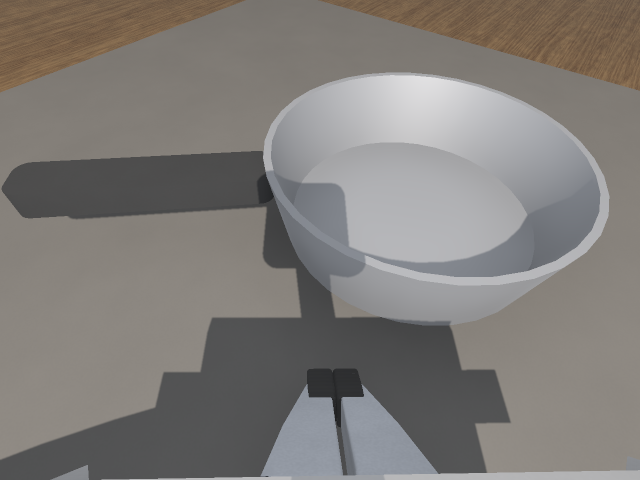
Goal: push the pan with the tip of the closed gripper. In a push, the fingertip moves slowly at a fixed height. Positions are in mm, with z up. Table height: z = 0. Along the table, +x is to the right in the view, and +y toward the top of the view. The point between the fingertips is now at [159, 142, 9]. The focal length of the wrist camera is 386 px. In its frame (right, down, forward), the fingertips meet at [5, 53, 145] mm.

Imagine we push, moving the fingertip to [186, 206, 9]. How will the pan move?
It slides along with almost no turn.
